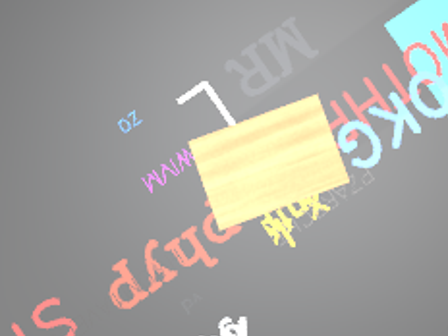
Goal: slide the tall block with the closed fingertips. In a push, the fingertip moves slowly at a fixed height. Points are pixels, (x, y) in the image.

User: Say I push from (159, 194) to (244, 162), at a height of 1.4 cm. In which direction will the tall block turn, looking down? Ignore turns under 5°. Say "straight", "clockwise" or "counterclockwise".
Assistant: straight
